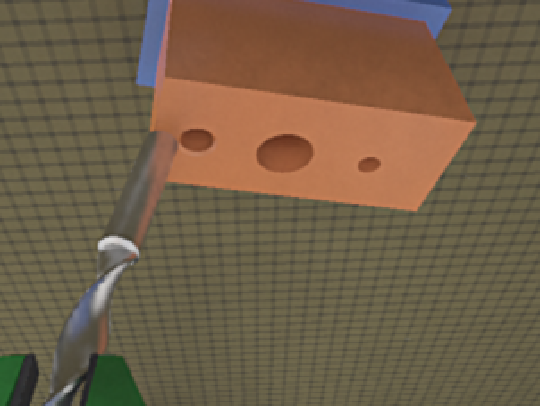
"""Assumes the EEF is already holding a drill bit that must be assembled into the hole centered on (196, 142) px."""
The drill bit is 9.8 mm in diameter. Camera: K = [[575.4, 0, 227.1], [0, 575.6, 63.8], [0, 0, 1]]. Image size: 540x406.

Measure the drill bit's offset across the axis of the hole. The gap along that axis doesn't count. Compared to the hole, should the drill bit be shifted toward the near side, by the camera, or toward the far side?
Toward the far side, 2.2 mm.
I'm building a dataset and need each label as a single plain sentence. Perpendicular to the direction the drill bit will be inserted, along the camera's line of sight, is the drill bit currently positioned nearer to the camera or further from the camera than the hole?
It is positioned nearer to the camera.
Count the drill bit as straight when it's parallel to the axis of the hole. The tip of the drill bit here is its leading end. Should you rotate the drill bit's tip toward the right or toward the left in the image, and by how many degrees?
Toward the left, 11.0°
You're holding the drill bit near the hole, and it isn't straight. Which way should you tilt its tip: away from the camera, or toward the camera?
toward
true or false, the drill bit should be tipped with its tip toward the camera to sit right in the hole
true
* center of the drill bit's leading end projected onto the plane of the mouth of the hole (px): [162, 136]
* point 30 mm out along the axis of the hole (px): [194, 230]
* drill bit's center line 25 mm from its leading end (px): [136, 205]
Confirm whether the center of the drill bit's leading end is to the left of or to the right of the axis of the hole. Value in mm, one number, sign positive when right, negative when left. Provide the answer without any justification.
-10.0
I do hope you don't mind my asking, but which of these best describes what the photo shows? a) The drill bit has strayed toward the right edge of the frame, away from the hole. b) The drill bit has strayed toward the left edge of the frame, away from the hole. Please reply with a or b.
b
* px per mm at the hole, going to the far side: 2.4
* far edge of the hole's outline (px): [195, 154]
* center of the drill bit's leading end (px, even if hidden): [162, 141]
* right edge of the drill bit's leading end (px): [175, 143]
